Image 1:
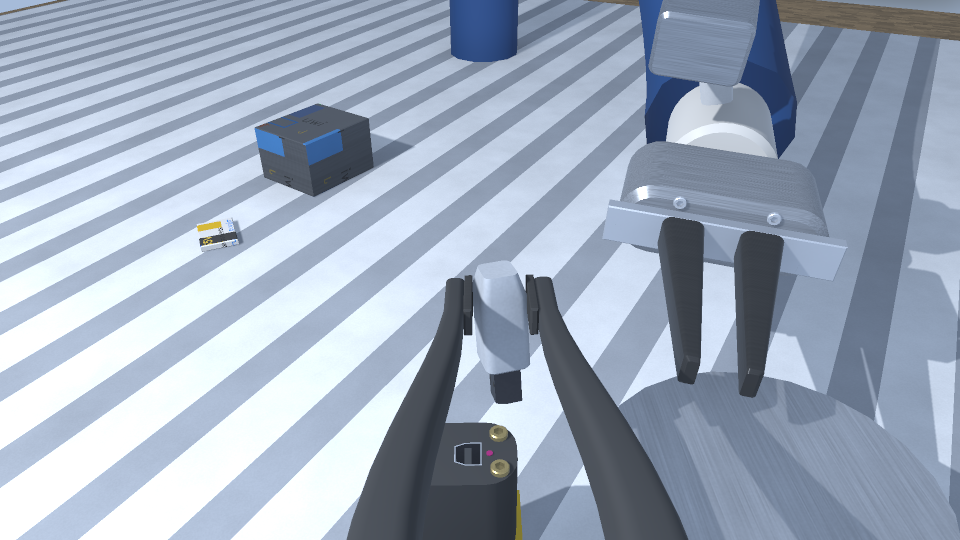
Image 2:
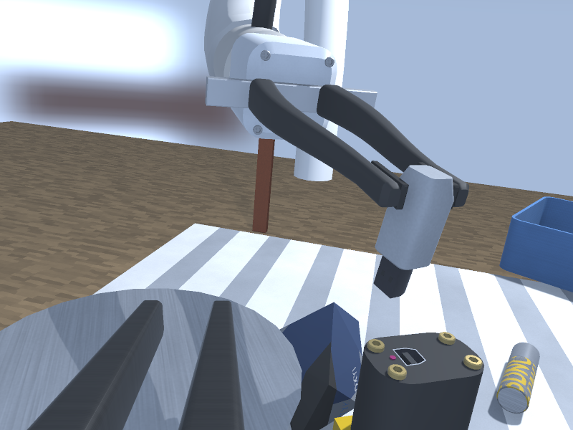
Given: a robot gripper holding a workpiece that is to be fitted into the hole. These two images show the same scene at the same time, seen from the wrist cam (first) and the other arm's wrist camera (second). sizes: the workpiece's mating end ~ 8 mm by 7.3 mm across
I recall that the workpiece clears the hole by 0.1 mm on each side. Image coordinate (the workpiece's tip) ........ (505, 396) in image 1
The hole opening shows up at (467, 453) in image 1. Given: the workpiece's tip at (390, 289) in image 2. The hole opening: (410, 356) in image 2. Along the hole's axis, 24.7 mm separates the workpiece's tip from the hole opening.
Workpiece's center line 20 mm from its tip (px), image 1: (501, 334)
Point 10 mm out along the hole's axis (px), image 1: (467, 430)
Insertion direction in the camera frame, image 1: [0.02, 0.83, 0.55]
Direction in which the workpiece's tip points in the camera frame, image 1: [0.08, 0.90, 0.42]
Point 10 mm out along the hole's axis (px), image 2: (415, 329)
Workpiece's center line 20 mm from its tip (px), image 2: (409, 233)
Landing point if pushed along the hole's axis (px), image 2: (378, 357)
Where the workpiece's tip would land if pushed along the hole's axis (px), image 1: (505, 456)

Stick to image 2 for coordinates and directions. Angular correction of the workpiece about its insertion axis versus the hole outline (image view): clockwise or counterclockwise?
clockwise

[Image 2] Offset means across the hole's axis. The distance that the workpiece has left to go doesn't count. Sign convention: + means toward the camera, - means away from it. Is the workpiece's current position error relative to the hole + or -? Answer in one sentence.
The error is +.

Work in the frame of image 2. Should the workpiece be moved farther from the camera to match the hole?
Yes

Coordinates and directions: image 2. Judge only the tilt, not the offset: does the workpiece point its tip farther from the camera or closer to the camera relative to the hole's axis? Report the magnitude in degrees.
5 degrees farther

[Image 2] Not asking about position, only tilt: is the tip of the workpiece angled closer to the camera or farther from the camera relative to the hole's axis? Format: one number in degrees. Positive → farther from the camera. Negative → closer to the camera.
5

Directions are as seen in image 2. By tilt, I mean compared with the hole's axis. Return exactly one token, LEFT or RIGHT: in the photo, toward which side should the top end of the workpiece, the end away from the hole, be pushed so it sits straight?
LEFT
